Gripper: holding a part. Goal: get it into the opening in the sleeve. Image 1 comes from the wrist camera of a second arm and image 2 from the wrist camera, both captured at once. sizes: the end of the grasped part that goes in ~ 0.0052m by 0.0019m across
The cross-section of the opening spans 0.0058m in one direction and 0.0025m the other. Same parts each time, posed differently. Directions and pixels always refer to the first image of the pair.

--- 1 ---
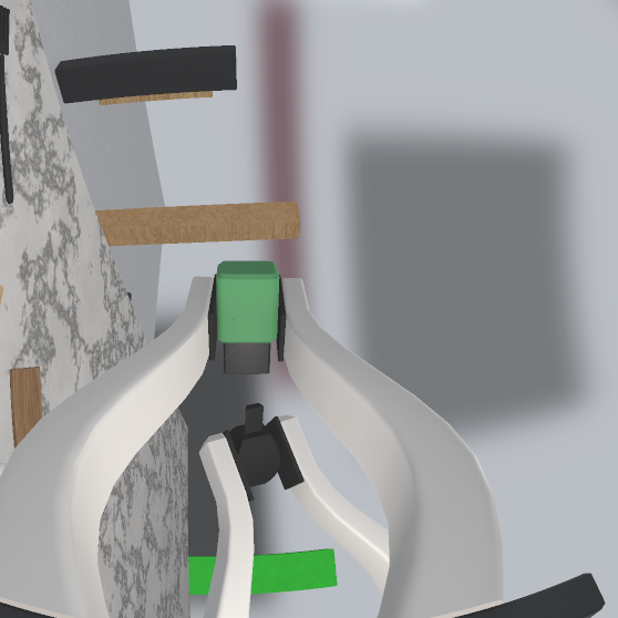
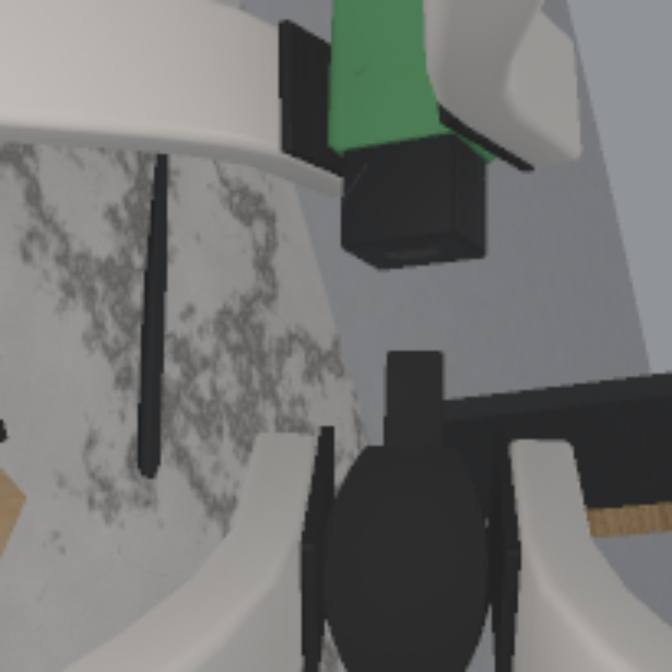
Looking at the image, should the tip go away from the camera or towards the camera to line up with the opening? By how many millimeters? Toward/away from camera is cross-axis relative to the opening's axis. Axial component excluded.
3.7 mm away
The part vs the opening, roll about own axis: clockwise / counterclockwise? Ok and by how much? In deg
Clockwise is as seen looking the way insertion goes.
19 degrees clockwise
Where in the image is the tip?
(253, 405)
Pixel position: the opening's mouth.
(246, 366)

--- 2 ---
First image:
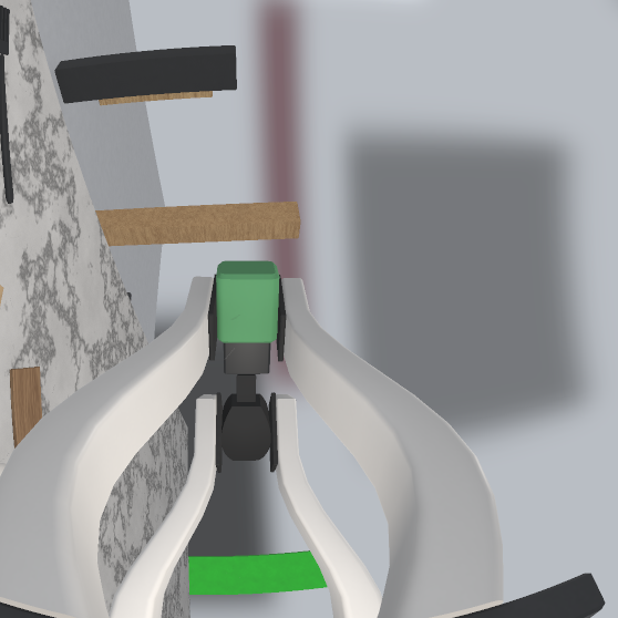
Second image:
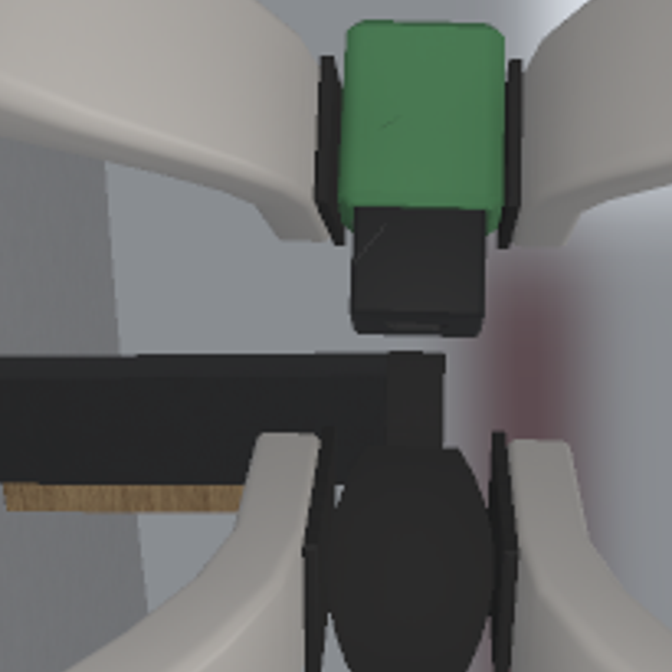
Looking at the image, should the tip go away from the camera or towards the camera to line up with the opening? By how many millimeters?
0.0 mm
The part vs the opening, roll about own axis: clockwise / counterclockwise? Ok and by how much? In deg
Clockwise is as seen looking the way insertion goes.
0 degrees
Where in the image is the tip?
(246, 373)
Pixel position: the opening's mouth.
(246, 366)

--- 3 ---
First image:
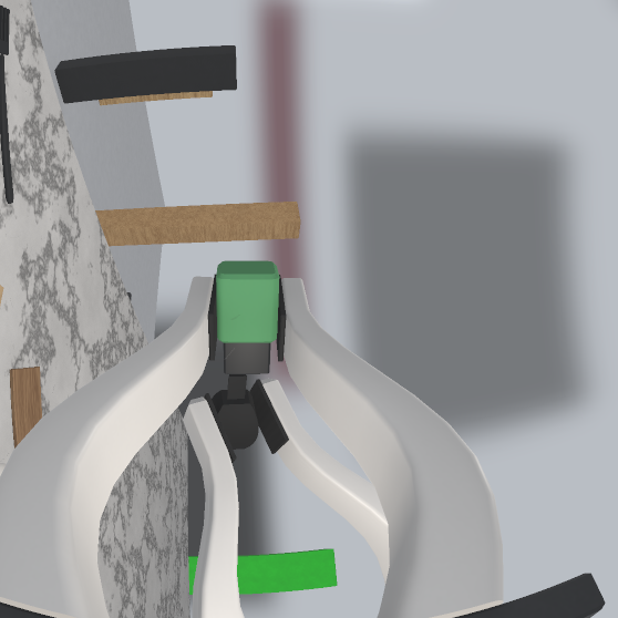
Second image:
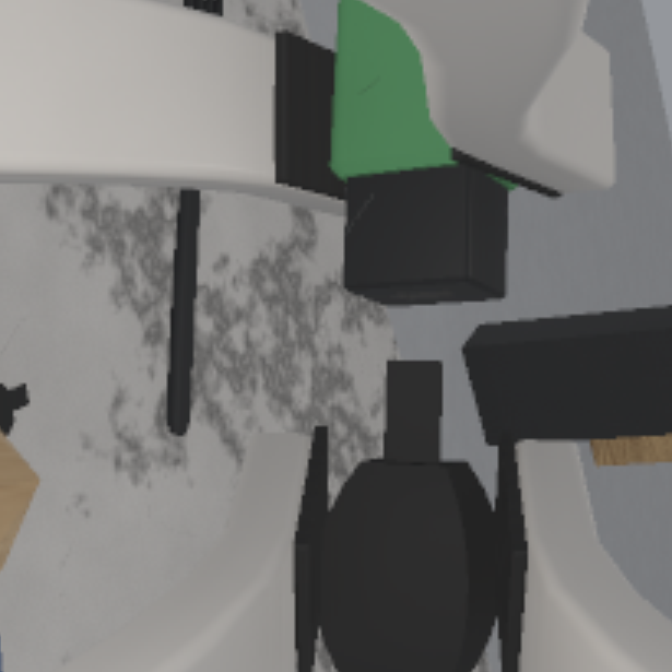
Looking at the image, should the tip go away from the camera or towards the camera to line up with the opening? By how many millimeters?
3.6 mm towards
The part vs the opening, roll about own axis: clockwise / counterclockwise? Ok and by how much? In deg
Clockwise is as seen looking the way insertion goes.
8 degrees clockwise
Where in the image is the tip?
(237, 374)
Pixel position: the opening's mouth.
(246, 366)

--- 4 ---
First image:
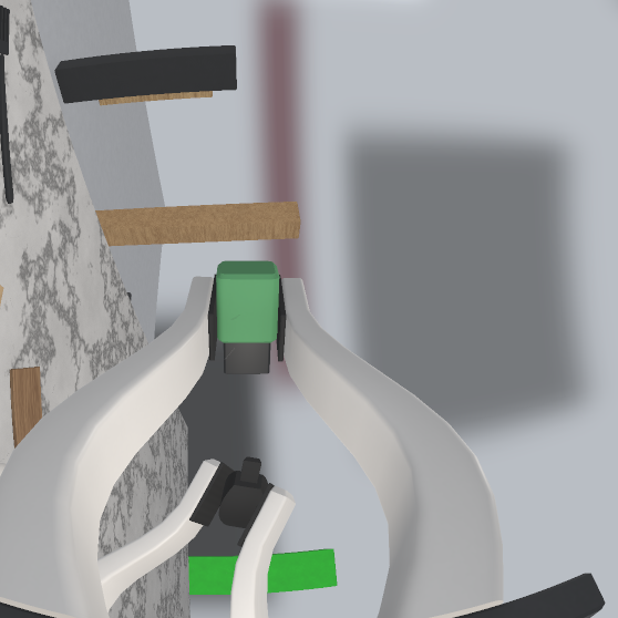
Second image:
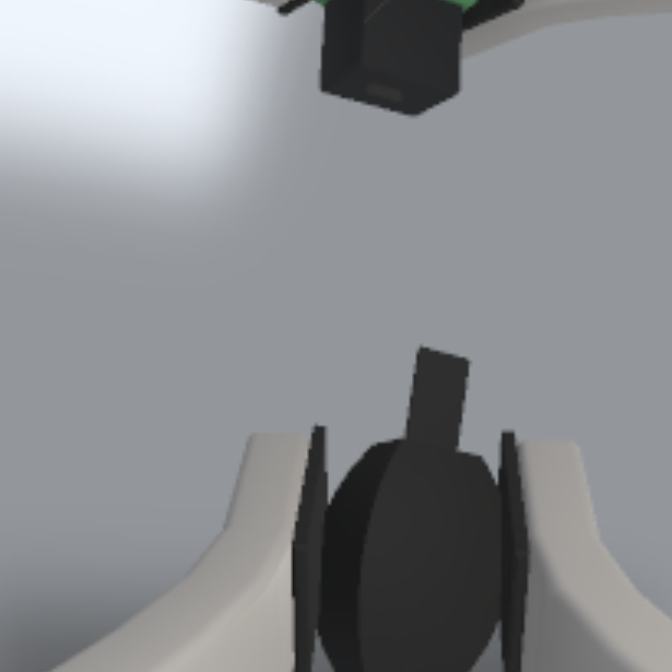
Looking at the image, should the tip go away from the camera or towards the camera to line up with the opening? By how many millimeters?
7.8 mm away
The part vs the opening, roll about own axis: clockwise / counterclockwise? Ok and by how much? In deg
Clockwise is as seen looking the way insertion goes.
7 degrees counterclockwise
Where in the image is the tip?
(252, 459)
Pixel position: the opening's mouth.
(246, 366)

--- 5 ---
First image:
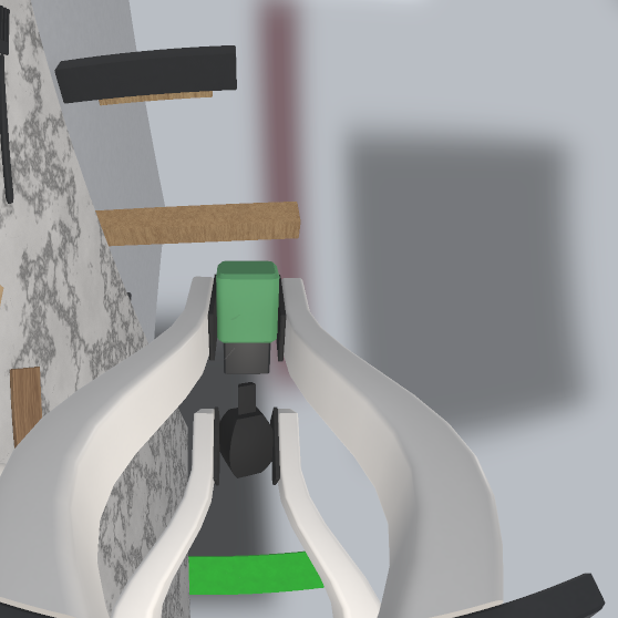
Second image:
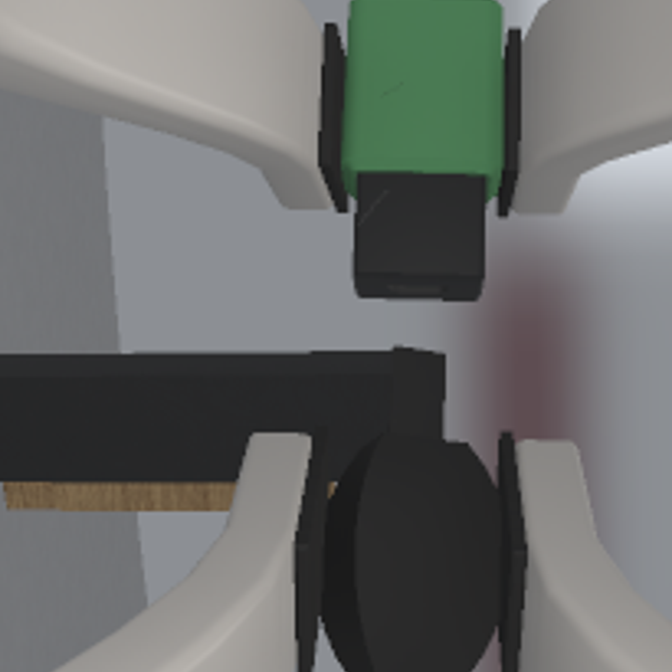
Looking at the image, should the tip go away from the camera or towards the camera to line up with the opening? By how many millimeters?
0.0 mm
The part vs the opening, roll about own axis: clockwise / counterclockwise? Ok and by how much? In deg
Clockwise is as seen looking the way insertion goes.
21 degrees clockwise
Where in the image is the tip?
(246, 384)
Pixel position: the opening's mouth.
(246, 366)

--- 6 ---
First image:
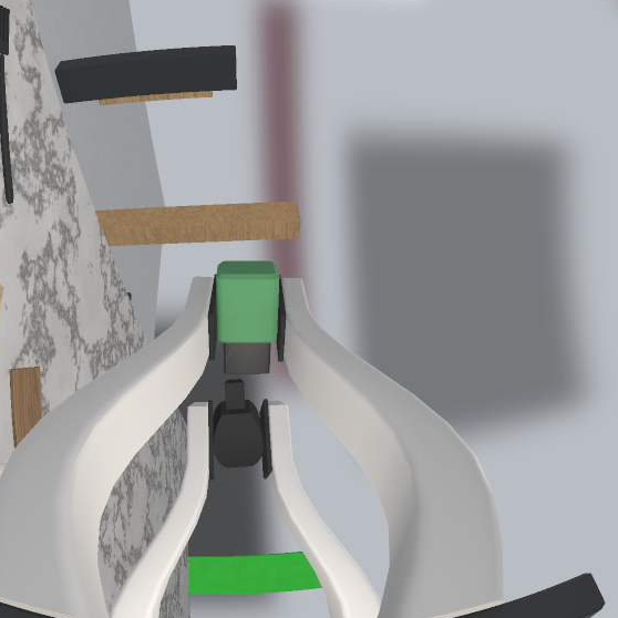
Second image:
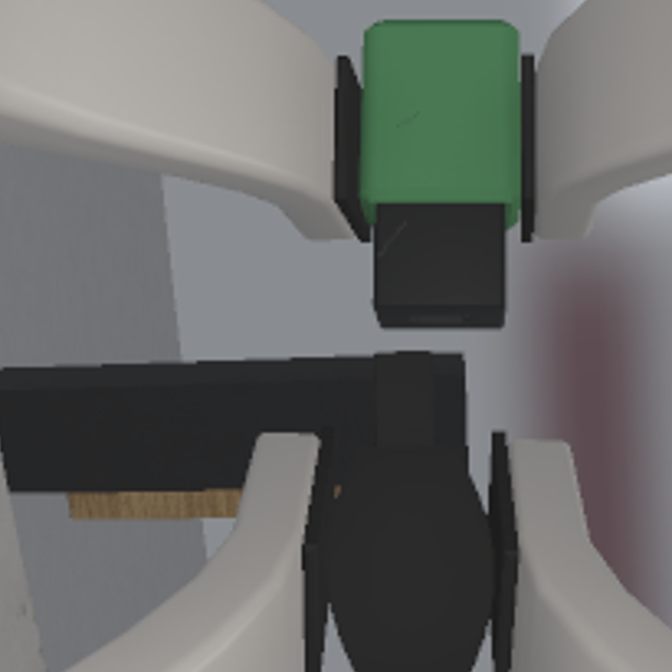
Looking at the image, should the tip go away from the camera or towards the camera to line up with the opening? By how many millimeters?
2.0 mm away
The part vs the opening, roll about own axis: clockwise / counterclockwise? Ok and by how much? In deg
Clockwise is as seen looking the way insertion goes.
3 degrees clockwise
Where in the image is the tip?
(234, 381)
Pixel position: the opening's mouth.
(246, 366)
